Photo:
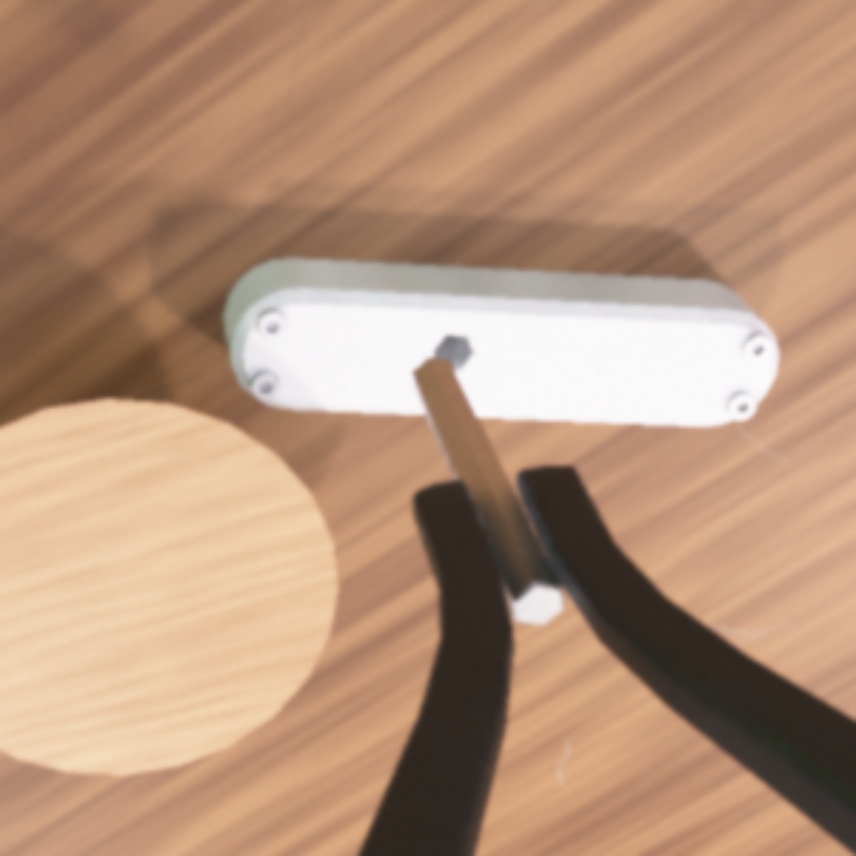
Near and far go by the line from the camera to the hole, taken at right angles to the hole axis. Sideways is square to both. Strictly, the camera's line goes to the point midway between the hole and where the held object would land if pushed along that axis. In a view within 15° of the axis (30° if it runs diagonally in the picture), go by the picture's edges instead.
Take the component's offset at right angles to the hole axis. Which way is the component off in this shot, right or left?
It's off to the left.

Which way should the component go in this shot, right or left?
It should go right.

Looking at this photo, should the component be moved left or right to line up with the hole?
It should be moved right.

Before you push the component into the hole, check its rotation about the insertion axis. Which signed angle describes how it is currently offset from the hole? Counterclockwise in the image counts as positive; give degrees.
-10.1°

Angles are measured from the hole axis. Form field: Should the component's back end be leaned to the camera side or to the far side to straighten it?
The back end should be leaned 6.0° to the camera side.

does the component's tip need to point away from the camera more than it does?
yes

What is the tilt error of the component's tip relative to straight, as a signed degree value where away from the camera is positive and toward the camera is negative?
-6.0°

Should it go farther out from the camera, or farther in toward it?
Farther out from the camera, 13 mm.

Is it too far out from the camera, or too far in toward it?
Too far in toward the camera, 13 mm.
